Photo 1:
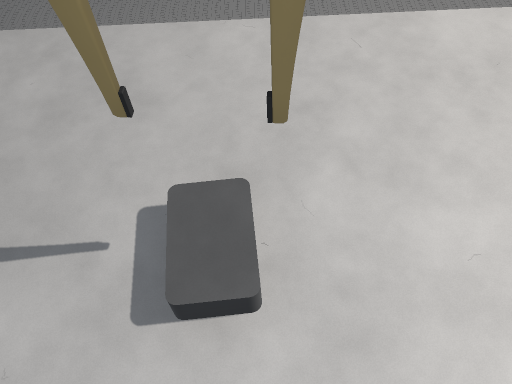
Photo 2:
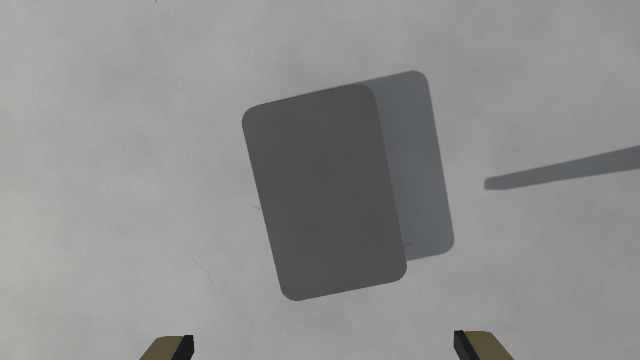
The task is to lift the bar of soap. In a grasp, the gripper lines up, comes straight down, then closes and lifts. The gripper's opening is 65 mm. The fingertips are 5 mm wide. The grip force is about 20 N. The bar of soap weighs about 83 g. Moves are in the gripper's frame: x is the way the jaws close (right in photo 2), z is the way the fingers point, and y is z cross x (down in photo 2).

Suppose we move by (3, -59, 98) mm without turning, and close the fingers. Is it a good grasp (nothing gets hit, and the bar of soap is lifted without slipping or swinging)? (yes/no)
no

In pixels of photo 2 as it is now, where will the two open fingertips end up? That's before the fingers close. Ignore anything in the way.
(248, 97) and (403, 94)

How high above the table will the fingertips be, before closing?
6 mm

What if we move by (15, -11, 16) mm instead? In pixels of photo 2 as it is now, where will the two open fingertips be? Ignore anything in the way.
(261, 275) and (494, 271)
